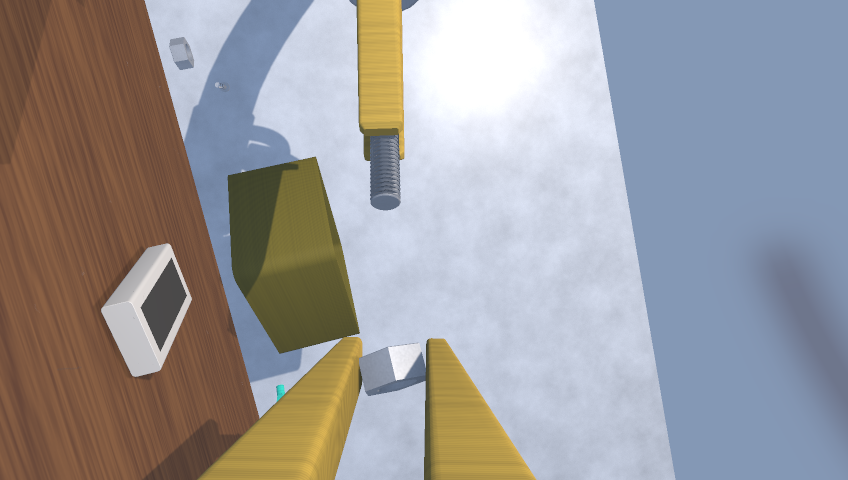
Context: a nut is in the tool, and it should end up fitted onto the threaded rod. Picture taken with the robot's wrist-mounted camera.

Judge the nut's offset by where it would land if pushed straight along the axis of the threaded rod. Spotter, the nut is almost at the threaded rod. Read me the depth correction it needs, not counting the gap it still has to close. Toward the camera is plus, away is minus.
-8.8 mm
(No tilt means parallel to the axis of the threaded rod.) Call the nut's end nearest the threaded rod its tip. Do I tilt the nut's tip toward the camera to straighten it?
No.
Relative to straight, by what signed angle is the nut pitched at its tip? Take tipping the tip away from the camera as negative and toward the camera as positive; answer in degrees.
+4°
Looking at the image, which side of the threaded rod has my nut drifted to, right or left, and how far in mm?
Right, 0.7 mm
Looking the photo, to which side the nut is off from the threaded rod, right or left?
Right
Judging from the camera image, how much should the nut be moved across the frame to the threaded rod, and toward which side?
0.7 mm toward the left
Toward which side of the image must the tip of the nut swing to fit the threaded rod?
Right
